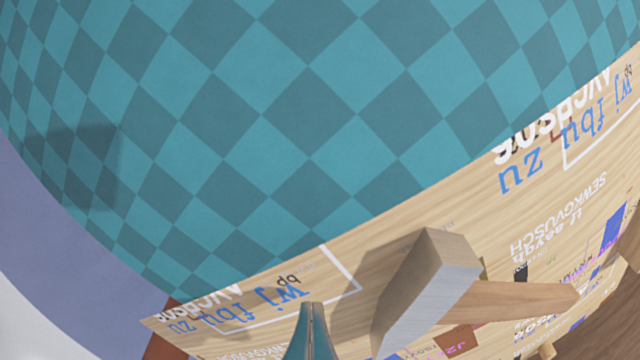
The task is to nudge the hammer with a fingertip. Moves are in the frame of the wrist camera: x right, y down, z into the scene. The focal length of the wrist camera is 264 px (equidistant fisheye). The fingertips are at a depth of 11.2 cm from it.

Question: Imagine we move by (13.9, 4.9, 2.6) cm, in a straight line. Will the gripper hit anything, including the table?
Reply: Yes

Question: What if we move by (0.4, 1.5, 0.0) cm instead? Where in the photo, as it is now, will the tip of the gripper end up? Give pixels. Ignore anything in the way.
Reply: (320, 331)
